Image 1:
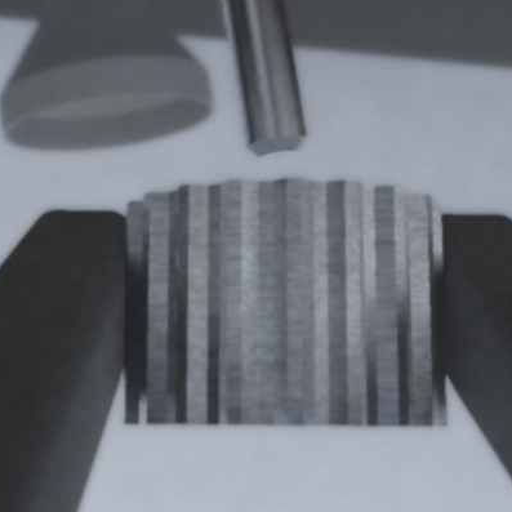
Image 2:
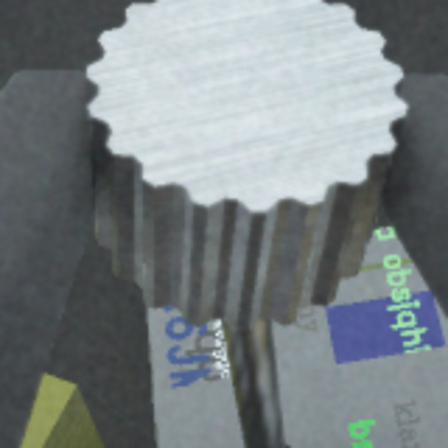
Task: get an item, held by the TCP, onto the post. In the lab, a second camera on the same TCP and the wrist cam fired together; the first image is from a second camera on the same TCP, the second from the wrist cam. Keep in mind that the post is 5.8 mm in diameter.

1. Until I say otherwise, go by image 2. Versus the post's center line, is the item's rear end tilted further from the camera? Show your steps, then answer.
Leading end at x=233, y=211
10 mm back along its center line: x=240, y=149
If it were straight, that would be at x=224, y=147
The difference has a component of 3.3 px nearer to the camera
At about 7.77 px/mm, that's 3.3 / 7.77 = 0.4 mm
Its rear end leans asin(0.4 / 10) = 2° that way, so its leading end points further from the camera
So: no
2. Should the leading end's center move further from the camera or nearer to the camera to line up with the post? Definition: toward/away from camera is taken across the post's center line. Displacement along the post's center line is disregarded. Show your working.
Image 2: leading end at x=233, y=211, post at x=237, y=261
Image 1: leading end at x=281, y=210, post at x=278, y=155
Let g be the gap along the axis, d the offset away from image 2's camera, and s the offset to the right in image 2
s ≈ 0.4 mm
In image 2 it looks 5.2 mm out along the axis: 0.58 g + 0.82 d = 5.2
In image 1 it looks 5.1 mm out along the axis: 0.98 g + 0.19 d - 0.01 s = 5.1
Solving: g = 4.6 mm, d = 3.1 mm
So: nearer
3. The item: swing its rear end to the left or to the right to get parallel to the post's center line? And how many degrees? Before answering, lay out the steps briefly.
Leading end at x=233, y=211
10 mm back along its center line: x=240, y=149
If it were straight, that would be at x=224, y=147
The difference has a component of 15.6 px to the right
At about 10.38 px/mm, that's 15.6 / 10.38 = 1.5 mm
Its rear end leans asin(1.5 / 10) = 9° that way, so its leading end points to the left
So: left, 9°
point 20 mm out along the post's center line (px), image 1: x=313, y=376
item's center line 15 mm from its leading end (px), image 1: x=282, y=374
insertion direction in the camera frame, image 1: [-0.15, -0.98, 0.14]
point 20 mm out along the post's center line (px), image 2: x=218, y=134
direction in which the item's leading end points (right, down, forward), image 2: [-0.02, 0.68, 0.73]
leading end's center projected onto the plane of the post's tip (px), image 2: x=237, y=237
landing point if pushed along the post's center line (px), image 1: x=274, y=162
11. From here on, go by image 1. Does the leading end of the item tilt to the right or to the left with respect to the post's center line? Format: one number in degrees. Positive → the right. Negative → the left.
9
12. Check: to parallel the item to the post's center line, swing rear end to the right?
yes
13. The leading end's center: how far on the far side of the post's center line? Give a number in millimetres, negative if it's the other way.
3.2
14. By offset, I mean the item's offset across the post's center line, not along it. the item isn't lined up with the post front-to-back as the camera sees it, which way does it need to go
forward, toward the camera
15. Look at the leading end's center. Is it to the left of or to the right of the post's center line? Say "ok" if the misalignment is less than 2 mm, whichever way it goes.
ok
